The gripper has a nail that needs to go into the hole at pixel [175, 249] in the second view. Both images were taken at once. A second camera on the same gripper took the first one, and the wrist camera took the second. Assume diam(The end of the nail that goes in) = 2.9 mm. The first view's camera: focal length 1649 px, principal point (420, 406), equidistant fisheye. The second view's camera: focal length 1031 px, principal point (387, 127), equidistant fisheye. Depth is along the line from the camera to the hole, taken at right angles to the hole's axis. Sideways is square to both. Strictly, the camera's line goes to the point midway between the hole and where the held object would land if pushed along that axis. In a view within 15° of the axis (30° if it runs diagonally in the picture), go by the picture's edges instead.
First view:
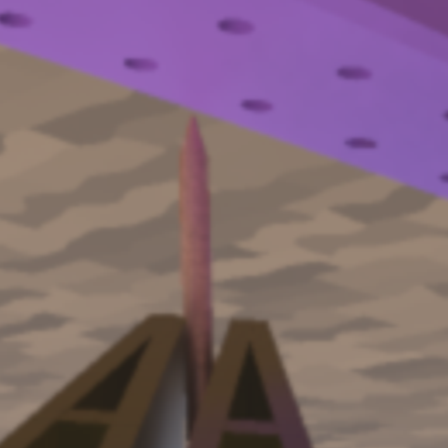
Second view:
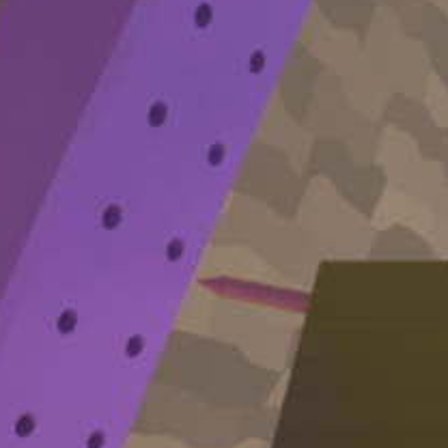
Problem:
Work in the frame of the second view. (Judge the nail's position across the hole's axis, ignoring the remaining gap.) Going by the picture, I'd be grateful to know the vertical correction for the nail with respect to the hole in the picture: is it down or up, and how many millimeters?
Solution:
Up, 2.8 mm

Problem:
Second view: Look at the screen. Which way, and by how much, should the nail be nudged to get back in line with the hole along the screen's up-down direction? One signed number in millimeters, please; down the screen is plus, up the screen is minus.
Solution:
-2.8 mm

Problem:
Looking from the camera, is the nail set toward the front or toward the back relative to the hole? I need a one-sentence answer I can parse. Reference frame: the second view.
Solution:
It is set toward the back.

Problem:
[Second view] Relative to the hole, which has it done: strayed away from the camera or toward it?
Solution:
away

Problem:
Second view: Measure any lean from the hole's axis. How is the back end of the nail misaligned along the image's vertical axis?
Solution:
Tilted up

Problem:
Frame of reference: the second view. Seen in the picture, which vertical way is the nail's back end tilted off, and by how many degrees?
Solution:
Up, 8°

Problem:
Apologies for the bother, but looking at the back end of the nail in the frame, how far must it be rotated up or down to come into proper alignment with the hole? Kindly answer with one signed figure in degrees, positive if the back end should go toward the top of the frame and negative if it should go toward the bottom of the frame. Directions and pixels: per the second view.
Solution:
-8°
